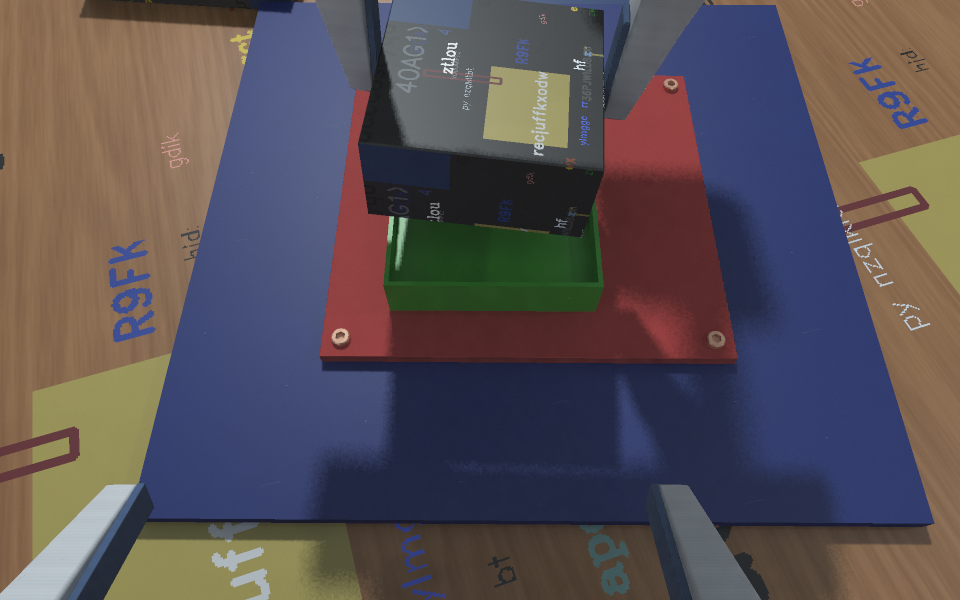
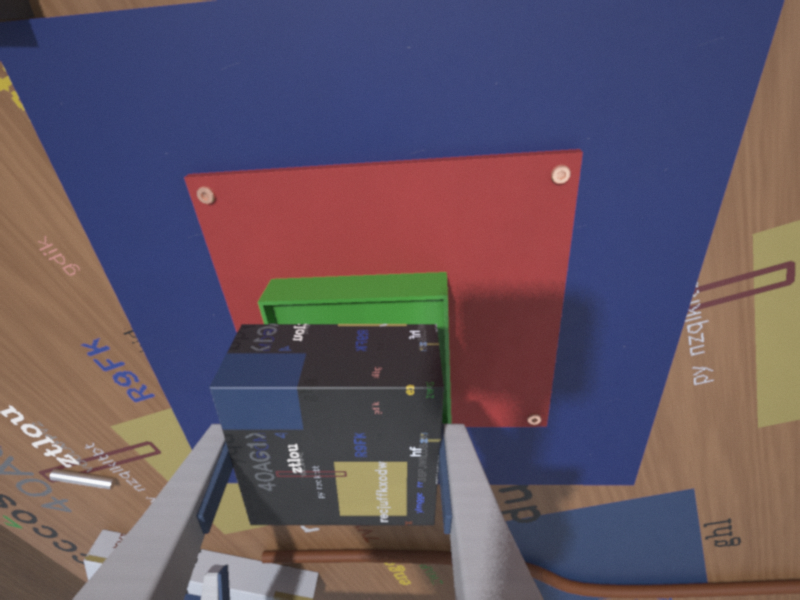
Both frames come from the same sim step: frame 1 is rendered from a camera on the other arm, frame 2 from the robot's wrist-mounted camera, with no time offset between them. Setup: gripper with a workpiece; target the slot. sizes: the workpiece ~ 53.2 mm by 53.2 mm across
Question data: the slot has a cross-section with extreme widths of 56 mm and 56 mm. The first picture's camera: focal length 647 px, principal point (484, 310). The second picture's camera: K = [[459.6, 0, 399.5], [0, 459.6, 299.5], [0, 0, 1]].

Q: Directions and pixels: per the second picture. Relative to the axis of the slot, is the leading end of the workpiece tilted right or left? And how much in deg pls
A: 3.4° left
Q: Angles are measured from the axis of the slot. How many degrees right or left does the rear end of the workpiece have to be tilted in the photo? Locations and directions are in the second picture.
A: 3.4° left.
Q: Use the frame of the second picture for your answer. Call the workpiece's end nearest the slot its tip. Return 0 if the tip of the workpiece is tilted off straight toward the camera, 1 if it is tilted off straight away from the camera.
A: 1
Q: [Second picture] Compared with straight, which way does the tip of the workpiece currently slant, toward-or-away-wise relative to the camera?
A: Away from the camera
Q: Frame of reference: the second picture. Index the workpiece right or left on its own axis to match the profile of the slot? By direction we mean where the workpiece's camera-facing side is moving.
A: Left
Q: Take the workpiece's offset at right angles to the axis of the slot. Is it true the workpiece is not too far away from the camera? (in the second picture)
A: Yes
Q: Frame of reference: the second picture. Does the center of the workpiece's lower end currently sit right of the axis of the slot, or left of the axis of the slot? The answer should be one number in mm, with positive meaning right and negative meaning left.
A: -3.9
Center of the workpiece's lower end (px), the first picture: (484, 146)
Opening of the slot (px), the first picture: (493, 197)
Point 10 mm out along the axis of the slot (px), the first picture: (493, 174)
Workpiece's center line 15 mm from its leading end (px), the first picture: (488, 103)
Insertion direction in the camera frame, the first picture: [0.00, 0.47, 0.88]
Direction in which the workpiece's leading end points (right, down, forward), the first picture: [-0.07, 0.48, 0.88]
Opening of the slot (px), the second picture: (362, 371)
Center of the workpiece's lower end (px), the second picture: (345, 395)
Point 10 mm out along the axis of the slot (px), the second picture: (358, 392)
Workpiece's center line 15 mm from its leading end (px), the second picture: (339, 433)
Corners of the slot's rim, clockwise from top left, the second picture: (262, 305), (443, 299), (448, 428), (298, 429)
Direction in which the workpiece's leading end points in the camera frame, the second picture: [0.00, -0.53, 0.85]
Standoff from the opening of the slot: 16.0 mm
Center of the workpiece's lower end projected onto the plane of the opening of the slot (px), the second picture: (353, 360)
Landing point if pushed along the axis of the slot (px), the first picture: (484, 184)
